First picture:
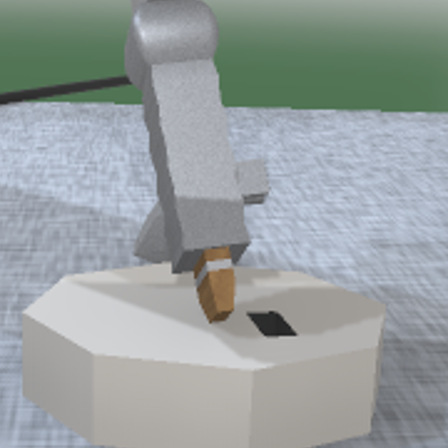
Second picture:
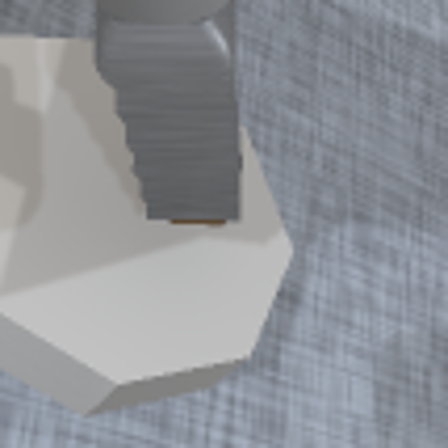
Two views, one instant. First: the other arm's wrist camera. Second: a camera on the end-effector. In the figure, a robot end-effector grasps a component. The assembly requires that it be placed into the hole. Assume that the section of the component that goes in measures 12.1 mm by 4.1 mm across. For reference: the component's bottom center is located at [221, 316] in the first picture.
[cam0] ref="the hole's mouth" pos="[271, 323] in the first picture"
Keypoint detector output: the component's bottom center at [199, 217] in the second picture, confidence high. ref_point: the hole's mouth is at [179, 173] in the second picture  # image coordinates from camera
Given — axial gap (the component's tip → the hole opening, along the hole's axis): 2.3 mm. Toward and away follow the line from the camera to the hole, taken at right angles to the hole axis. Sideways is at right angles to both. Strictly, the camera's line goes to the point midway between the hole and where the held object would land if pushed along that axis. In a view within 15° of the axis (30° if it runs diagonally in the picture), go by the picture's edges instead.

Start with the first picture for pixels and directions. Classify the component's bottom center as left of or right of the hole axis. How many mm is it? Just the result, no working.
left, 8.3 mm
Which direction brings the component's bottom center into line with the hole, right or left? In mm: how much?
right, 8.3 mm
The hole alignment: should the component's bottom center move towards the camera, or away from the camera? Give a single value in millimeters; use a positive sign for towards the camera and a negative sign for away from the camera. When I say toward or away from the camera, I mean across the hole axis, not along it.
-4.9
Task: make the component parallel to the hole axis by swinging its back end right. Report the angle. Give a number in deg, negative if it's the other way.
13.6
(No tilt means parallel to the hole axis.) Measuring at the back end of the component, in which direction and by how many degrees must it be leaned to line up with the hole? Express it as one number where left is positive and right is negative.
-13.6°
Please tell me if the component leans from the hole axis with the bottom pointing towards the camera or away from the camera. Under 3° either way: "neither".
towards
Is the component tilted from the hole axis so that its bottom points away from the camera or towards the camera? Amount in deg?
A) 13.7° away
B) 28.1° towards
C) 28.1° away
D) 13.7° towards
B
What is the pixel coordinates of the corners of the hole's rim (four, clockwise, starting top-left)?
[245, 312], [277, 311], [298, 336], [264, 336]
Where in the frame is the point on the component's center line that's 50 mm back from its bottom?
[168, 34]
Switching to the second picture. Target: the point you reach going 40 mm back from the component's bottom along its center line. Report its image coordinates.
[174, 65]
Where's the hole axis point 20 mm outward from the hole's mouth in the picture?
[234, 101]
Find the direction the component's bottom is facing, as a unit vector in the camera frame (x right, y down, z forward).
[-0.02, 0.23, 0.97]
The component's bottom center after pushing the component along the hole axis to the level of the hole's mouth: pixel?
[193, 224]
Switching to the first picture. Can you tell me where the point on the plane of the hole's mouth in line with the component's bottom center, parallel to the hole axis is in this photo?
[220, 330]
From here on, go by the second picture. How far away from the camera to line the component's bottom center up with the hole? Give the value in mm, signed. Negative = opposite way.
6.5
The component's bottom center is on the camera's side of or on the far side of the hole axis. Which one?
camera's side
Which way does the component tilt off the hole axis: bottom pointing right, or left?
right
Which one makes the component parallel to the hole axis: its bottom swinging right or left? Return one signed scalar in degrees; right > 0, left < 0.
-21.6
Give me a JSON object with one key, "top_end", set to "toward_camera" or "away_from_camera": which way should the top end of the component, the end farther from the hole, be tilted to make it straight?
{"top_end": "away_from_camera"}
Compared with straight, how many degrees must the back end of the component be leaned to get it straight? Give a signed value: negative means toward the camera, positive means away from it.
+22.8°
